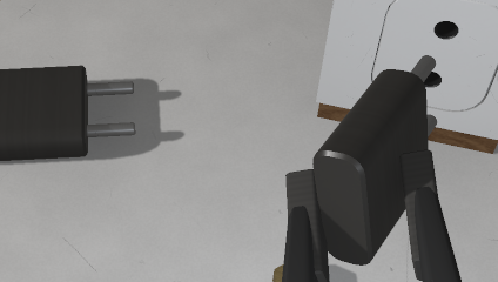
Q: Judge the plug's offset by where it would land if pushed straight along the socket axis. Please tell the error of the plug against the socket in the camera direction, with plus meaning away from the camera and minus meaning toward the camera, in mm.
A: +1.2 mm
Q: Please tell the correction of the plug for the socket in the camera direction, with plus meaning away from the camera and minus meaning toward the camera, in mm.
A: -1.2 mm
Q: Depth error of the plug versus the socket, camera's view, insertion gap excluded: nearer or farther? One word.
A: farther
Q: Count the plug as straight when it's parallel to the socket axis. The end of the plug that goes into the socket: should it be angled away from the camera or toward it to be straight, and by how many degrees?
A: Toward the camera, 8°
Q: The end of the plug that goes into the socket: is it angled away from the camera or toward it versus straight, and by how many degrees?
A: Away from the camera, 8°
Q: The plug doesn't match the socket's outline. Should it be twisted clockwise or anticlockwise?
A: clockwise
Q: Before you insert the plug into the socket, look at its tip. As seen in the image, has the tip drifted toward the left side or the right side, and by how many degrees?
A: The right side, 16 degrees
